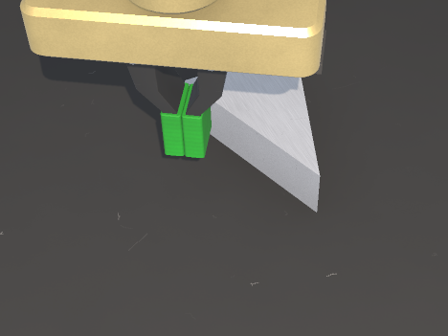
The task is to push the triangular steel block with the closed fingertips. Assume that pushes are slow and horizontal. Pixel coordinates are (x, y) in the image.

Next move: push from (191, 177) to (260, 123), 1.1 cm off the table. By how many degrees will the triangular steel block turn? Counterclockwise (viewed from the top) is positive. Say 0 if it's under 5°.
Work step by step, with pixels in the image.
In the image, it goes mostly right.
The center of mass is at (265, 116). Projected to the push's height, it's at (264, 121).
The push's line passes through the center of mass.
Pushing right, through the center of mass, slides it with almost no turn.
Answer: 0
